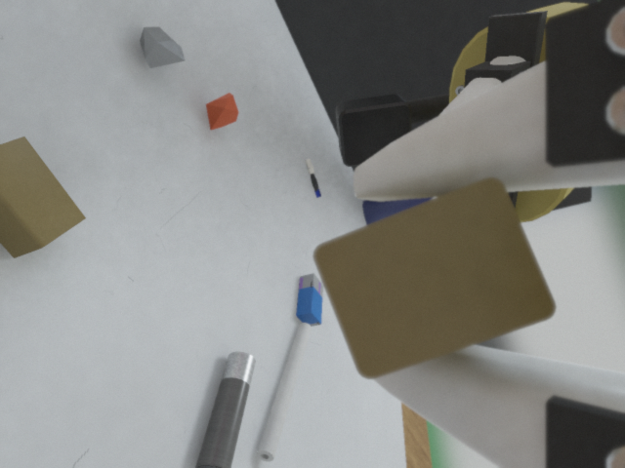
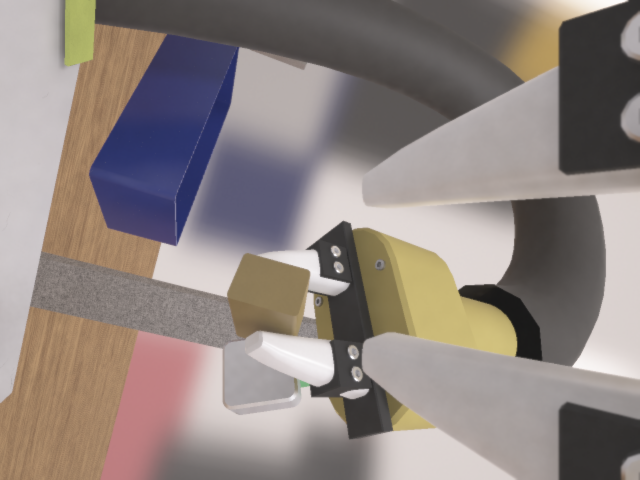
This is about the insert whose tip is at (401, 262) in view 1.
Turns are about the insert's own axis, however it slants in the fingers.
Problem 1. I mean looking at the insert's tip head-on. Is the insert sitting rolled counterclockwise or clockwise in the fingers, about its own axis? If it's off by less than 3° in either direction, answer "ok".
Clockwise
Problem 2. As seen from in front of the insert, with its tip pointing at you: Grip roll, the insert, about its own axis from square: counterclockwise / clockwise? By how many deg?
Clockwise, 22°
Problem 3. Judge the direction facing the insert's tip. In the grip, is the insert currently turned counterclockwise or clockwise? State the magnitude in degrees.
Clockwise, 22°
